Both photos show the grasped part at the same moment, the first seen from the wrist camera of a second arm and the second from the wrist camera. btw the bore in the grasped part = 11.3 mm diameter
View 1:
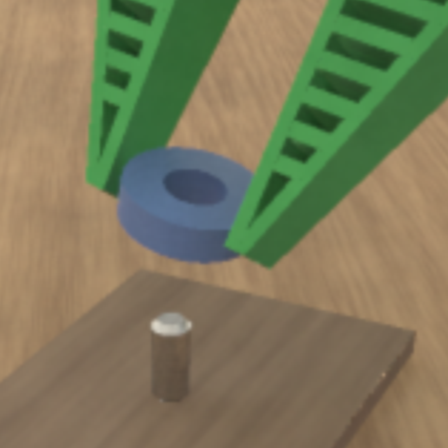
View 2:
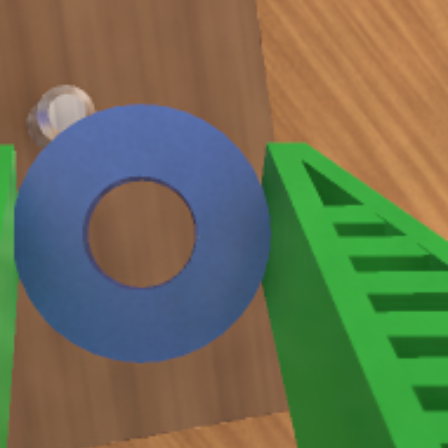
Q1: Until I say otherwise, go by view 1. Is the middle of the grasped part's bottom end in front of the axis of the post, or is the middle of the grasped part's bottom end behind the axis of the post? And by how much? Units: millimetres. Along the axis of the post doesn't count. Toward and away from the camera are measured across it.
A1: 15 mm behind
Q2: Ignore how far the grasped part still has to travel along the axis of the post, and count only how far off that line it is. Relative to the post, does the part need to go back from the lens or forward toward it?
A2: Forward toward the lens, 15 mm.
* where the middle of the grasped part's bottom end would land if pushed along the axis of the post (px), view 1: [187, 280]
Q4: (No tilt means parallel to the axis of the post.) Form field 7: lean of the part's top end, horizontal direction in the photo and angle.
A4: Right, 10°
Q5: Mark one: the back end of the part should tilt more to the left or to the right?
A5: left
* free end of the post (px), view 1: [171, 318]
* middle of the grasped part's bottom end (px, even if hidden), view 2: [141, 234]
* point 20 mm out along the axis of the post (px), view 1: [171, 207]
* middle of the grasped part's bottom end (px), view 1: [188, 220]
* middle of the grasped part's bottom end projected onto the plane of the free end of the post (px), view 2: [121, 231]
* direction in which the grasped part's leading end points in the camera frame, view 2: [0.10, 0.01, 0.99]
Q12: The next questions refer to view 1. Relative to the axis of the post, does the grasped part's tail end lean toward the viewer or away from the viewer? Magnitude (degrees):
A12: 10 degrees toward
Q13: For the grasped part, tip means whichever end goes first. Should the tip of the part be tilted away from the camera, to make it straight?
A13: No
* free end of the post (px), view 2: [67, 113]
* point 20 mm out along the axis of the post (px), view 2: [95, 92]
